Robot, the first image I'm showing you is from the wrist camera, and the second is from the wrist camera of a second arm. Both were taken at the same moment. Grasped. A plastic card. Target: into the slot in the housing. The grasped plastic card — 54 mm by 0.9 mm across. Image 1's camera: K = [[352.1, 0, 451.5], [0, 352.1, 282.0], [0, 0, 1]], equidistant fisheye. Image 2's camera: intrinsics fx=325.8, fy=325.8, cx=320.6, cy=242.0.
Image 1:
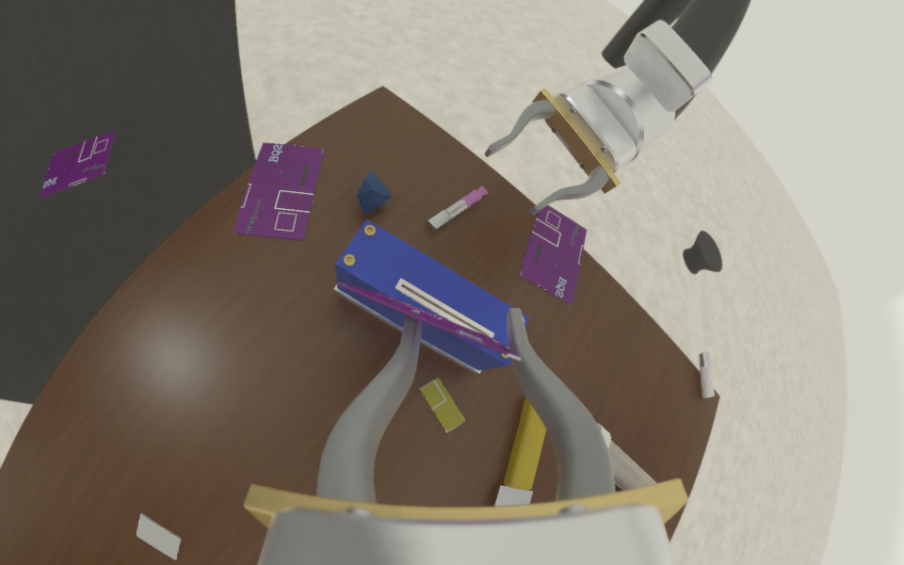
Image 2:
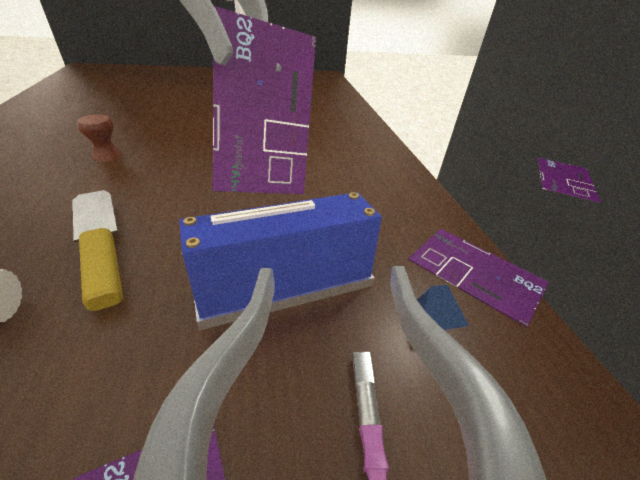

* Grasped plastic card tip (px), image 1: (444, 319)
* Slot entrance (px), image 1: (446, 311)
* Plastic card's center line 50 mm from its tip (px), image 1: (436, 320)
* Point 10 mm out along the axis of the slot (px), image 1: (451, 307)
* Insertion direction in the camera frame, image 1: [-0.28, 0.29, 0.91]
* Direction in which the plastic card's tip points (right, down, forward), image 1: [0.03, 0.10, 0.99]
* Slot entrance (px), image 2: (265, 210)
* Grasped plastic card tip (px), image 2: (261, 192)
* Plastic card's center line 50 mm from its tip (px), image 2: (265, 98)
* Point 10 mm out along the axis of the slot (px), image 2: (263, 194)
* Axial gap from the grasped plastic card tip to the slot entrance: 8 mm
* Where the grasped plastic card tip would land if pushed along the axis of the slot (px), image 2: (262, 204)
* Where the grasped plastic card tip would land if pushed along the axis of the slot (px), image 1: (440, 322)
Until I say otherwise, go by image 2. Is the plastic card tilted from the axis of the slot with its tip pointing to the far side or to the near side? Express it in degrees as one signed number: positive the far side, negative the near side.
-21
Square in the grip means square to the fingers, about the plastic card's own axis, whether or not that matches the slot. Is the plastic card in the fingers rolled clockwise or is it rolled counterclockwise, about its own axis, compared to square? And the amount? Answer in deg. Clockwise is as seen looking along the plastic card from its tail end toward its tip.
Clockwise, 23°
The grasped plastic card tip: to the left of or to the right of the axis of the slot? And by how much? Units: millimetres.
Left, 1 mm
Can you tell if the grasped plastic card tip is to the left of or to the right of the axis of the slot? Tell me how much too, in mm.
Left, 1 mm
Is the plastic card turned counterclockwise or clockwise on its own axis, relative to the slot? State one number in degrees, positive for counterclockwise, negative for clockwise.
7
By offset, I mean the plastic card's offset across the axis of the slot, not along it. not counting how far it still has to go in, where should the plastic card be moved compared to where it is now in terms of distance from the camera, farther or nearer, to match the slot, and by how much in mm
nearer, 7 mm
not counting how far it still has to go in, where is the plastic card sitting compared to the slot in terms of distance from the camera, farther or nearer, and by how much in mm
farther, 7 mm
